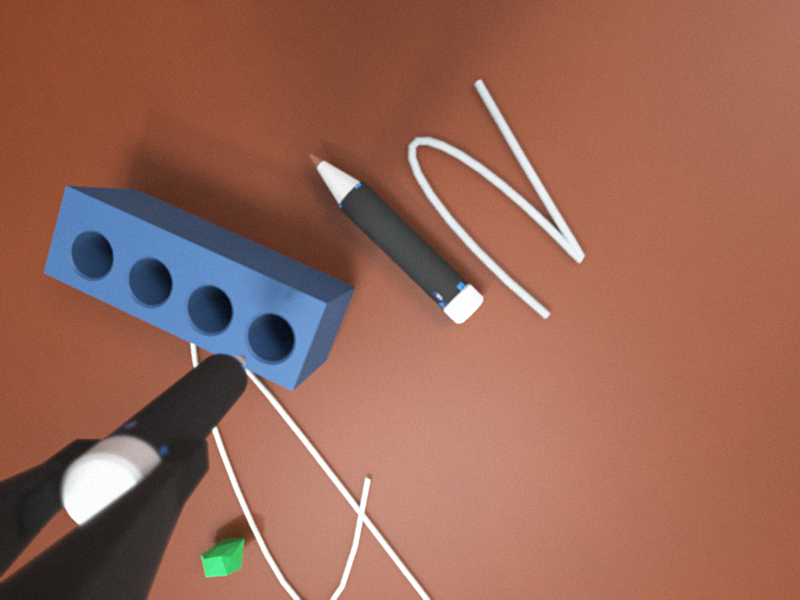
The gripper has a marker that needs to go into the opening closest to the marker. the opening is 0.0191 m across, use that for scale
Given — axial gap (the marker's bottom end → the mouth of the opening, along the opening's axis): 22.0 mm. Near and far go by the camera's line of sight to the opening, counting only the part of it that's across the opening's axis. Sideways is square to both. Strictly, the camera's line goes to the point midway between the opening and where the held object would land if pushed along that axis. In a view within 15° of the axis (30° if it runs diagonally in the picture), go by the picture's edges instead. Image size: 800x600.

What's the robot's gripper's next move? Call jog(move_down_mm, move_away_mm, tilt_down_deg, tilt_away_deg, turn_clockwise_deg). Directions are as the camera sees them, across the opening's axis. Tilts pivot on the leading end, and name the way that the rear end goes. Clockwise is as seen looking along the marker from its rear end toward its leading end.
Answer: jog(-1.2, -1.5, -5, 9, 0)
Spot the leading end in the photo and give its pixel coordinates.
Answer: (243, 357)
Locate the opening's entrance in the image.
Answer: (269, 338)
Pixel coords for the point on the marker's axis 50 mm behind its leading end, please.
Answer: (192, 408)
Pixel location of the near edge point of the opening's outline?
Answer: (289, 326)
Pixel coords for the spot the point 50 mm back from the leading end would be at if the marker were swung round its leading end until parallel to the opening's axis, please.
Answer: (157, 407)
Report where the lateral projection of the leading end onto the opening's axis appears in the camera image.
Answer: (244, 352)
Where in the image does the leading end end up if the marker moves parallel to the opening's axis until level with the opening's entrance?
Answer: (268, 342)
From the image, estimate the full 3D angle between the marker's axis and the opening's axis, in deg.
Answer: 10.6°
